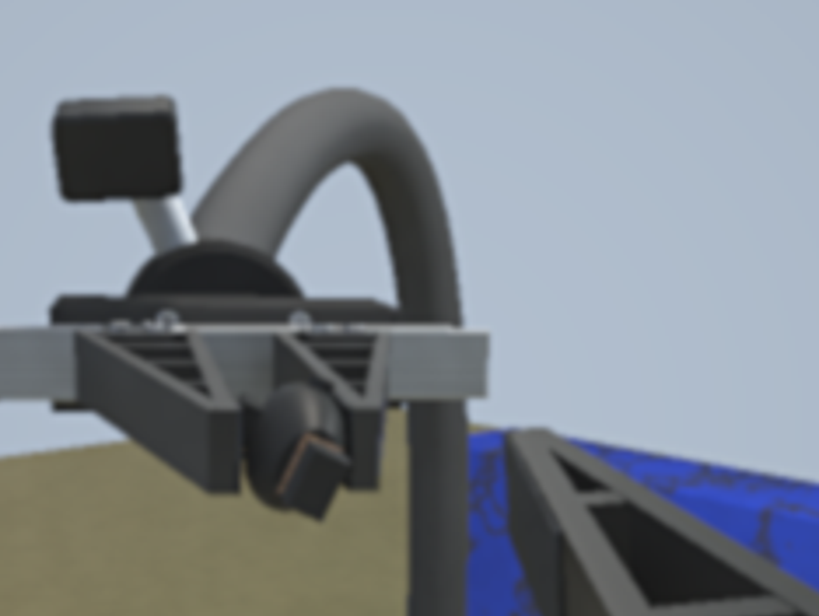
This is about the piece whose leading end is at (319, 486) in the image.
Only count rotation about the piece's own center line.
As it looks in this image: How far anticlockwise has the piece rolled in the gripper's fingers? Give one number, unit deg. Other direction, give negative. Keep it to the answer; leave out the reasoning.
-25.2
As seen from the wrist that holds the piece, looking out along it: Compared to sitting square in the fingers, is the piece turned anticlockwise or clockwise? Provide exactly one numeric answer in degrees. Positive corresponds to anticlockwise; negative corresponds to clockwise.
25.2
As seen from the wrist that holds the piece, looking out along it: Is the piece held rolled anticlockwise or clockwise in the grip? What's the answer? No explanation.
anticlockwise
